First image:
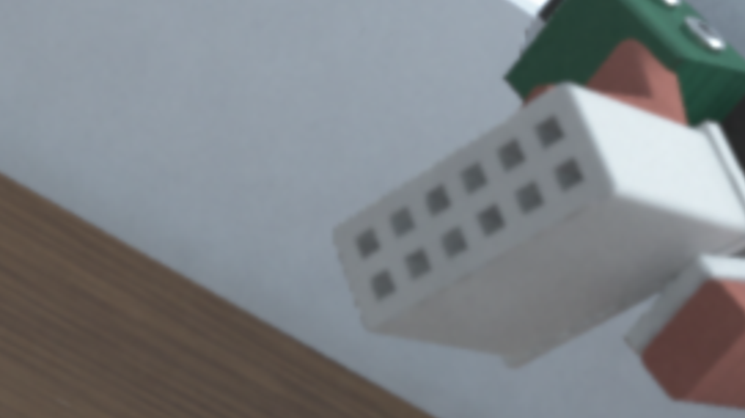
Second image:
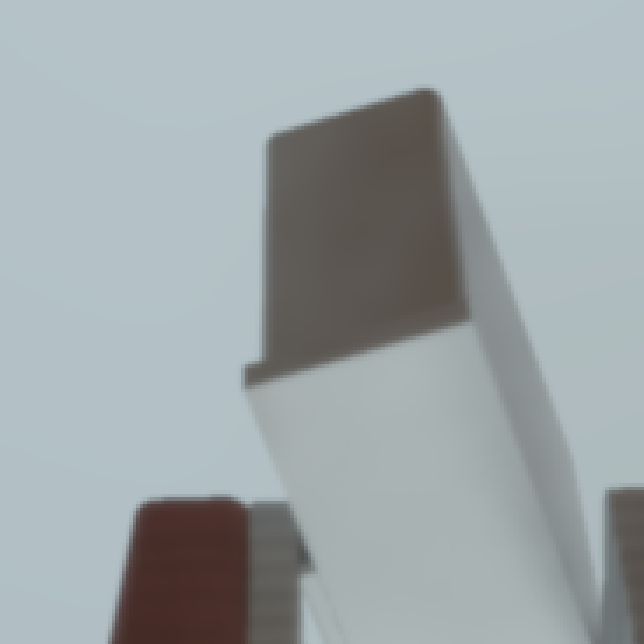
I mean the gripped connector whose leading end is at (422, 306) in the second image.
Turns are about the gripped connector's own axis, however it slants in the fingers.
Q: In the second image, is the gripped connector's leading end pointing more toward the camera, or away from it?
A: Away
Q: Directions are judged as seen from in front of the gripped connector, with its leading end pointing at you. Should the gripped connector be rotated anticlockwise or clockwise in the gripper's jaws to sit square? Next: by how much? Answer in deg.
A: Anticlockwise, 17 deg
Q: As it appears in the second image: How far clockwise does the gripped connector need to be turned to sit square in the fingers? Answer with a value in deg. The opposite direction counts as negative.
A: 17
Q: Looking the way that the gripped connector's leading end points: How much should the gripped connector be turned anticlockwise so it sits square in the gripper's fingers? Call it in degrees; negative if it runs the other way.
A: -17
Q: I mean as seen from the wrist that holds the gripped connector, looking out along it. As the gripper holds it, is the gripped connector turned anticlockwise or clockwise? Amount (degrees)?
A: Anticlockwise, 17 deg
